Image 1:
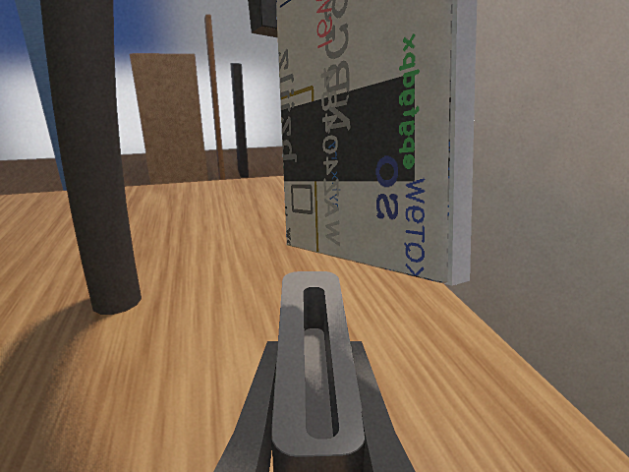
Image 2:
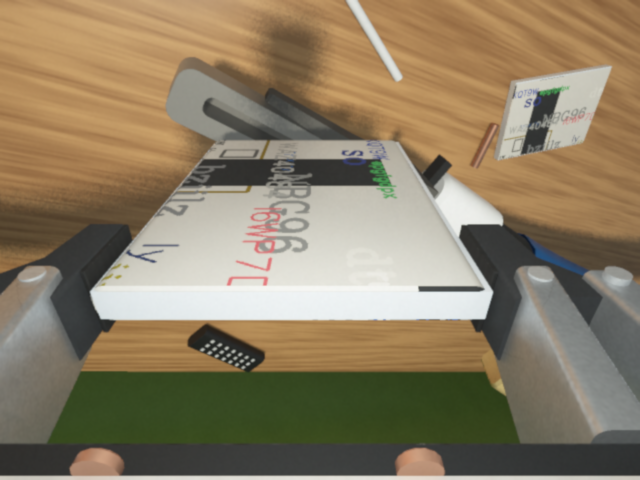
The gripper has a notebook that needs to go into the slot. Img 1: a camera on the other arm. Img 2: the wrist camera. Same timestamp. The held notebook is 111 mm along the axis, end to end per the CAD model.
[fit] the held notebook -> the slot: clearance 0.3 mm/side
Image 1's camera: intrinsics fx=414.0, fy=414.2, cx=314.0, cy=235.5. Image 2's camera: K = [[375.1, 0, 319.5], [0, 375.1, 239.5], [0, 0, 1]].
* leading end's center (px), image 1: (356, 258)
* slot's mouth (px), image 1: (317, 344)
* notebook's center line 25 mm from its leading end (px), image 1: (355, 187)
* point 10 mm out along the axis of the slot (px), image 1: (317, 323)
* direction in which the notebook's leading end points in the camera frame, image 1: [0.03, 0.99, 0.15]
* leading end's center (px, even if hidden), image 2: (306, 150)
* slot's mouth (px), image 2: (277, 141)
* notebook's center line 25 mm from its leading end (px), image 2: (304, 168)
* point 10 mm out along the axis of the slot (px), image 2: (280, 149)
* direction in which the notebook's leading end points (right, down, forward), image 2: [0.00, -0.51, 0.86]
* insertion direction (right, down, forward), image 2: [-0.24, -0.59, 0.77]
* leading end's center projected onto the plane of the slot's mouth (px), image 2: (291, 121)
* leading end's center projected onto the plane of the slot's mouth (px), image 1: (352, 345)
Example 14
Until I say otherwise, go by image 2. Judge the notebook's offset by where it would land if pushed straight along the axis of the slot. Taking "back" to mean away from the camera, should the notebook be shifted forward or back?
back
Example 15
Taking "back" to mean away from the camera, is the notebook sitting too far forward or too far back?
too far forward
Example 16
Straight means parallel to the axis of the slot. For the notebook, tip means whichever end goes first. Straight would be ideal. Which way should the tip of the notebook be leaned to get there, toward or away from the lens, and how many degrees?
Toward the lens, 11°
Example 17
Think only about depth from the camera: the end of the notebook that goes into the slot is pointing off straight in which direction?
Away from the camera
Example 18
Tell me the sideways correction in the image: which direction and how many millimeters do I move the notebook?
Left, 11.5 mm
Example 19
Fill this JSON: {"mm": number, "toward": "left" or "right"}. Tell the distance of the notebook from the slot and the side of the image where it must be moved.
{"mm": 11.5, "toward": "left"}
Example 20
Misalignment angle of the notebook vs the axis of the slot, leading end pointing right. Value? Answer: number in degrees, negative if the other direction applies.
10
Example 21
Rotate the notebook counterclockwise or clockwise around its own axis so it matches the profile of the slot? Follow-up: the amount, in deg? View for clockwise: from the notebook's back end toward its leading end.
33° clockwise
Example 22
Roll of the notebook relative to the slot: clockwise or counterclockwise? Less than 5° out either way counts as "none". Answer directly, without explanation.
counterclockwise
